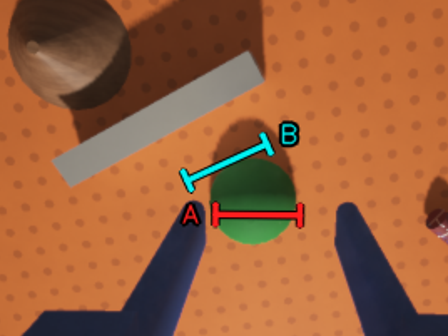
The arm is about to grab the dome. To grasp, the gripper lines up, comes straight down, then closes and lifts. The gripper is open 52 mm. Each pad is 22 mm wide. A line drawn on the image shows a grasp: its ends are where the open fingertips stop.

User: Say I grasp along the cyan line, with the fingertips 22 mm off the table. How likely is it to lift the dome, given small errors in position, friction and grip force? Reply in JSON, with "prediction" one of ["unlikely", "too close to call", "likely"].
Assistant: {"prediction": "unlikely"}
